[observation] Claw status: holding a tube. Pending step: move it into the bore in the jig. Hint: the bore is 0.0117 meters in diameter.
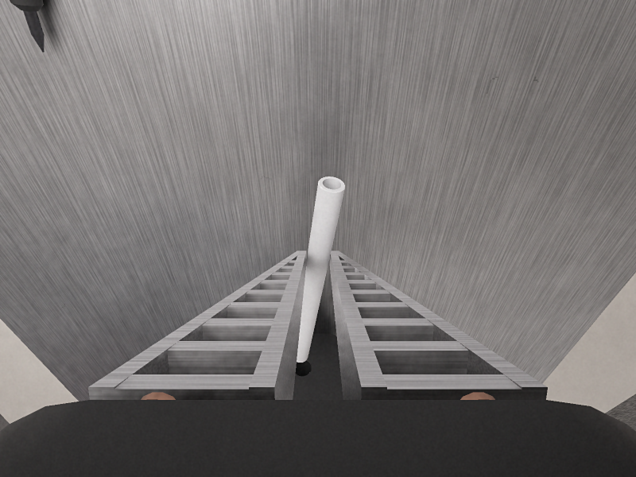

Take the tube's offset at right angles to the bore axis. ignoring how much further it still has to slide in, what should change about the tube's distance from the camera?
make it farther

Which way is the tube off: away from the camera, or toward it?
toward

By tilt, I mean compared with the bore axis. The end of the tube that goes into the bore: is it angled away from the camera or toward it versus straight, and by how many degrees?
Away from the camera, 4.9°

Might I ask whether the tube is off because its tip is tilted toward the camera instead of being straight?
No

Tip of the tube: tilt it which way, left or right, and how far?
6.8° to the right

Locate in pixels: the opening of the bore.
(302, 367)

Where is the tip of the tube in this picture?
(300, 355)

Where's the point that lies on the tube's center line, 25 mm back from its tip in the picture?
(304, 333)

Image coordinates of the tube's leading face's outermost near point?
(300, 362)

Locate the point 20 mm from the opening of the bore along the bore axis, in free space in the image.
(301, 350)

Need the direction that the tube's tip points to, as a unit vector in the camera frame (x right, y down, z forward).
[-0.13, 0.71, 0.69]

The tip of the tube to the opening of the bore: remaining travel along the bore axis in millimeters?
18.7 mm

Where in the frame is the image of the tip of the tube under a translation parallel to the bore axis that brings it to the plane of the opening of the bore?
(301, 370)
